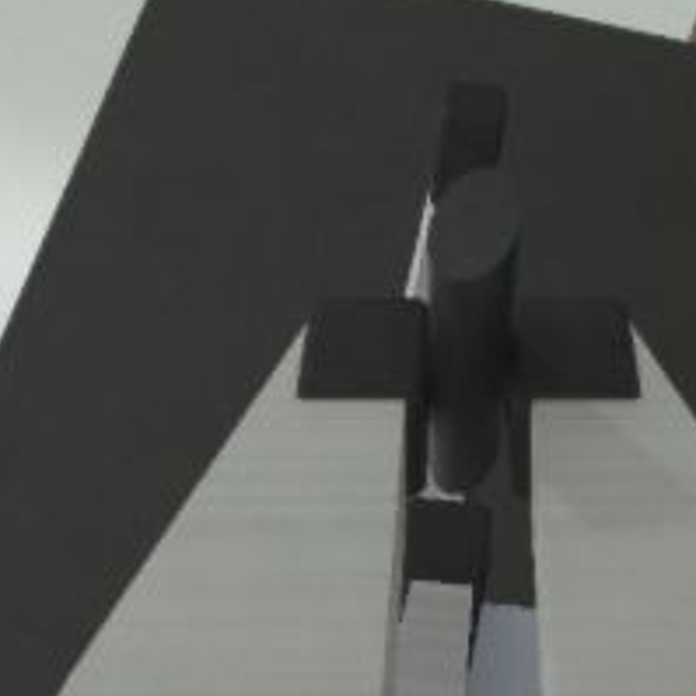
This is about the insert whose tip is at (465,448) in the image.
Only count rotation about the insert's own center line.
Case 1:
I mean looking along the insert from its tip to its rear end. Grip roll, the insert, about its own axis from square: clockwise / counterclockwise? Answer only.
Counterclockwise

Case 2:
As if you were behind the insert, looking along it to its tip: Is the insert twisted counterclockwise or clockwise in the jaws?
Clockwise
